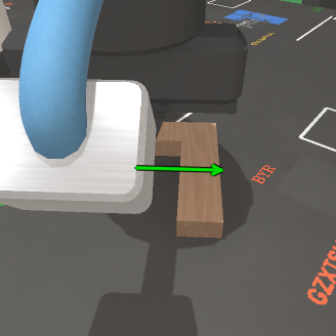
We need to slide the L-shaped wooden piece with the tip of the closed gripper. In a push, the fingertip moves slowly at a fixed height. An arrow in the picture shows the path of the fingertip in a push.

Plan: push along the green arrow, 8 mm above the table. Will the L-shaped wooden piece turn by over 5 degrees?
Yes
